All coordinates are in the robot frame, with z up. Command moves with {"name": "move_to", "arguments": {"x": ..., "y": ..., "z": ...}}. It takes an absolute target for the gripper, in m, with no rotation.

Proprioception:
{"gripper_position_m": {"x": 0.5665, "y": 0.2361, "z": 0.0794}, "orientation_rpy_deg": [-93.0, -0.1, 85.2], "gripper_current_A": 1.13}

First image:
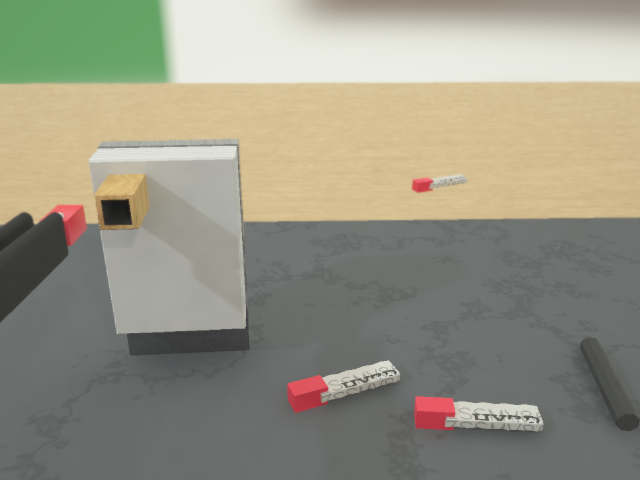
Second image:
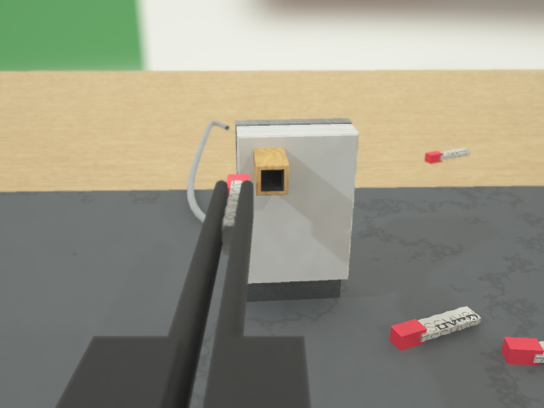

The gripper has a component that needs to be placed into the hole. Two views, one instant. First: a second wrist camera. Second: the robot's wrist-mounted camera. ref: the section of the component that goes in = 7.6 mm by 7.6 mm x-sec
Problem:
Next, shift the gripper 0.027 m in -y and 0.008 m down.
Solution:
{"name": "move_to", "arguments": {"x": 0.5665, "y": 0.2091, "z": 0.0714}}
